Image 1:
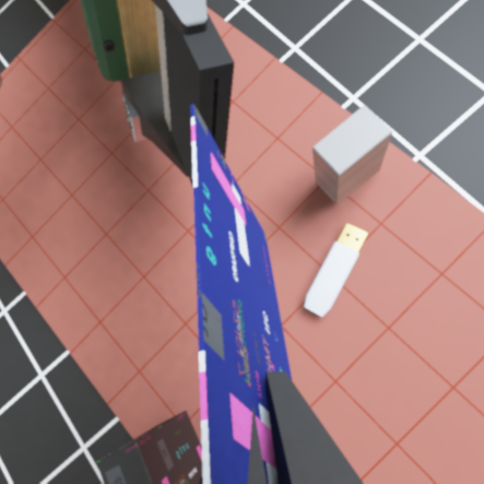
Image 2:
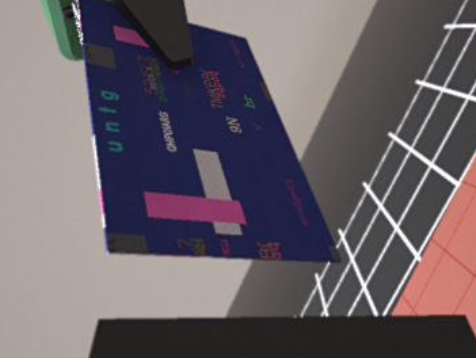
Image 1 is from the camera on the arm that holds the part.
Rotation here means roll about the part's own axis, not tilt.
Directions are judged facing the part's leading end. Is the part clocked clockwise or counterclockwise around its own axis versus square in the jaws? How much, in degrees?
Clockwise, 23°

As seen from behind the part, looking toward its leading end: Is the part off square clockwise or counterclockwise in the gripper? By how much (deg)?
Counterclockwise, 23°
